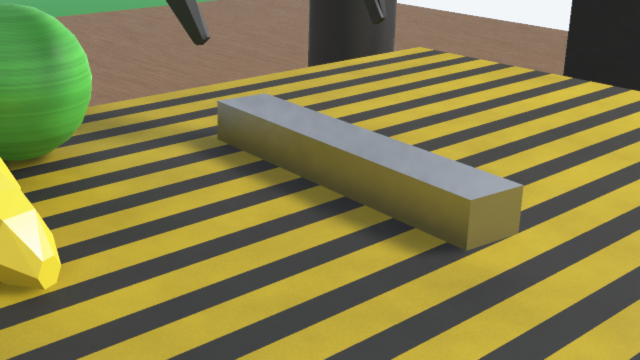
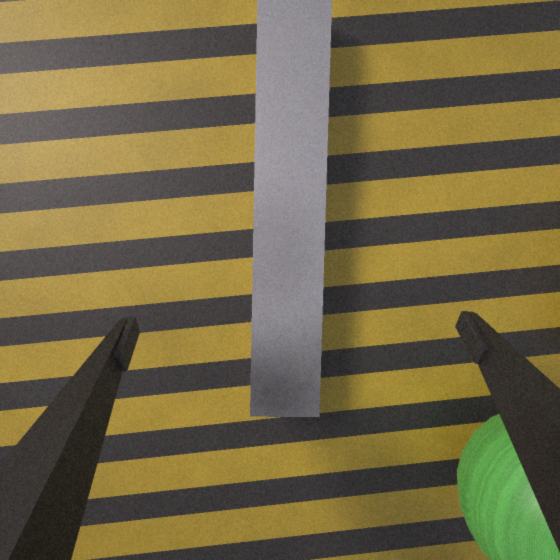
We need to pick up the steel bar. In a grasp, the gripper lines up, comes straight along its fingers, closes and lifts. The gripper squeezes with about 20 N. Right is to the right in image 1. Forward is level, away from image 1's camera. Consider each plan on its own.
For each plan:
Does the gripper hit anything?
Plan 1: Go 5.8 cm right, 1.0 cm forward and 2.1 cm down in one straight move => No
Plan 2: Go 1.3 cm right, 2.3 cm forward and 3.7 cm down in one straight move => No
